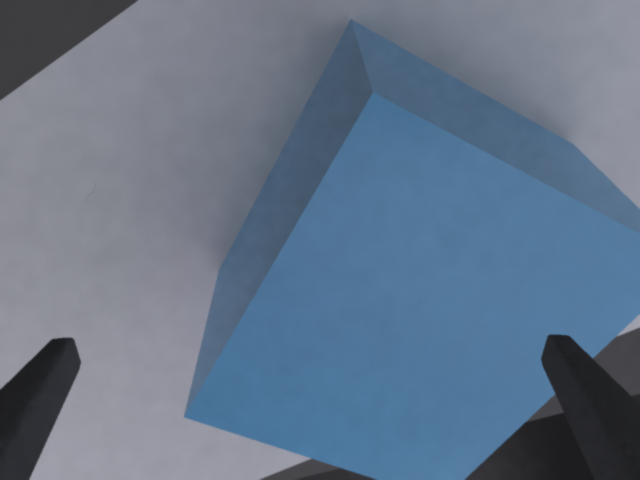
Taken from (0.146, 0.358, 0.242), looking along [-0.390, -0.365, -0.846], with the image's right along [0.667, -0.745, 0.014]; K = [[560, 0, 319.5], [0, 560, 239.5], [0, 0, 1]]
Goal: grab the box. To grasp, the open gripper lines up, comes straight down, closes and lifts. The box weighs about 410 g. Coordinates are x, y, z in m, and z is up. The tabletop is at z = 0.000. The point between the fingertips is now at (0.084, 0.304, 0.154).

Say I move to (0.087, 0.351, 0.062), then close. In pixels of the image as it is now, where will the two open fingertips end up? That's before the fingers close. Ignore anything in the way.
(51, 69) and (361, 69)

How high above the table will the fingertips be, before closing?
0.062 m

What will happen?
A finger hits the box on the way in.

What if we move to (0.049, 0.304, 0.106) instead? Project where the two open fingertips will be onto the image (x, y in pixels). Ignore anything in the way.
(75, 304) and (394, 303)

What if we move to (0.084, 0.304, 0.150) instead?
(85, 335) and (536, 332)
